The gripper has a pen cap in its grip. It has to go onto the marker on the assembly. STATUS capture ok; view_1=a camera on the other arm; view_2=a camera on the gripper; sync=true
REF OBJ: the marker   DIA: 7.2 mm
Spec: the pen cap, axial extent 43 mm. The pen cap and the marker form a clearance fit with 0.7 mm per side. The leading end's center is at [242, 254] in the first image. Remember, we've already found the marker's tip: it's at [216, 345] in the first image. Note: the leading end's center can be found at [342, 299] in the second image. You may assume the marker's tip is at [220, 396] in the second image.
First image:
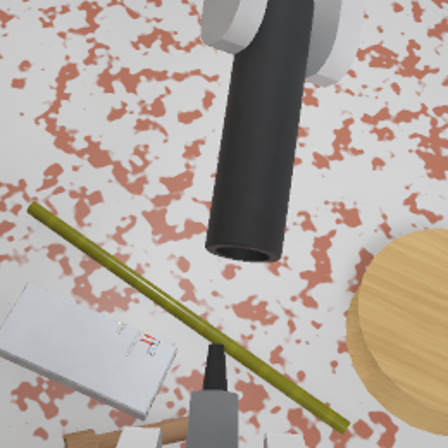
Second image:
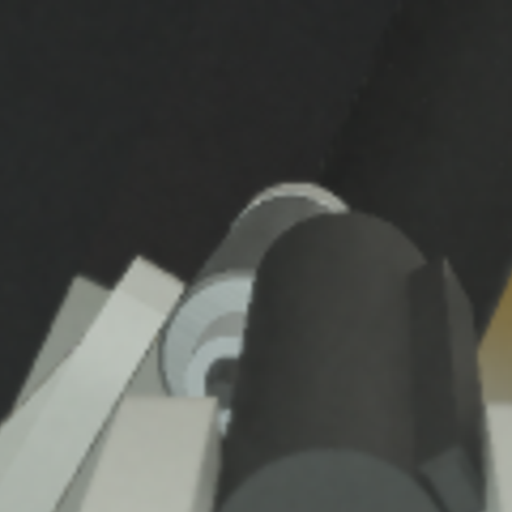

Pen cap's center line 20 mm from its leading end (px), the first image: [260, 133]
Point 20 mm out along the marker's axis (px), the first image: [222, 208]
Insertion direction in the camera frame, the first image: [-0.04, 0.93, -0.37]
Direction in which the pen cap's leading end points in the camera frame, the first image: [-0.14, 0.95, -0.26]
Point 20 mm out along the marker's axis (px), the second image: [190, 454]
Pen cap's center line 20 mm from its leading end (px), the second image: [337, 404]
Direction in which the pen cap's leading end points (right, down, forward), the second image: [-0.04, -0.08, 1.00]
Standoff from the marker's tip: 18 mm
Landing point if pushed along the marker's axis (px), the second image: [353, 264]
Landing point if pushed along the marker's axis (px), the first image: [239, 366]
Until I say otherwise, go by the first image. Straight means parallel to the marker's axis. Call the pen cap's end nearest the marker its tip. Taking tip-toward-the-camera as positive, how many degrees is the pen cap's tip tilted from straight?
-7 degrees
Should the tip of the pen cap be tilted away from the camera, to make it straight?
No
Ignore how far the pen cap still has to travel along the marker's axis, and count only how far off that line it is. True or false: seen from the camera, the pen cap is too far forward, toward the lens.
False
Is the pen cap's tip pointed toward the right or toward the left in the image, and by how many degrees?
Toward the left, 6°
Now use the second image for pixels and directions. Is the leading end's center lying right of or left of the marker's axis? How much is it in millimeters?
10 mm right
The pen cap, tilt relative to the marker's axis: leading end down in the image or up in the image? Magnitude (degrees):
9° up
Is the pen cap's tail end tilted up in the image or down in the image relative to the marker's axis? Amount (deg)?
9° down
